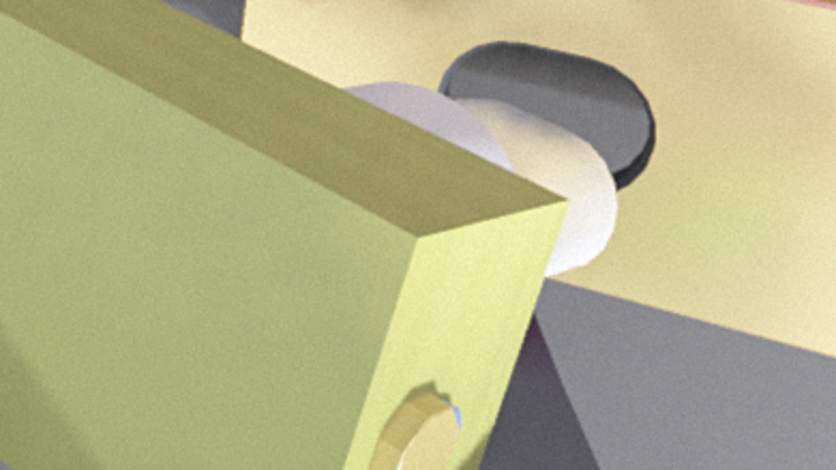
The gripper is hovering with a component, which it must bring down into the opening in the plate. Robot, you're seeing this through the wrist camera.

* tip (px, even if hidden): [520, 181]
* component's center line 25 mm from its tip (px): [361, 215]
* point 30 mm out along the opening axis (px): [493, 261]
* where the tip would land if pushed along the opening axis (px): [543, 117]
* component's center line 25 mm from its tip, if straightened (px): [471, 321]

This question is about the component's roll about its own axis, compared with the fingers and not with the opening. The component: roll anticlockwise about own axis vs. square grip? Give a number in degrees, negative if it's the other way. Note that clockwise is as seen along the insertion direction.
-13.4

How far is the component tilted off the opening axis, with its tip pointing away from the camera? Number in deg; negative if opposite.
8.4

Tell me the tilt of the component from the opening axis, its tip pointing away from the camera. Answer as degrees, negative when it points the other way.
8.4

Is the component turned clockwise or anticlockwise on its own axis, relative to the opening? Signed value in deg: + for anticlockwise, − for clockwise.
-5.0

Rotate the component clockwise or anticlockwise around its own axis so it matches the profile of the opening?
anticlockwise

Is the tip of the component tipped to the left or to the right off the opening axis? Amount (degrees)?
22.1° right

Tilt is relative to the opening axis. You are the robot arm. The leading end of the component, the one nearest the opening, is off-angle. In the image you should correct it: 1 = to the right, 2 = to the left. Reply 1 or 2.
2
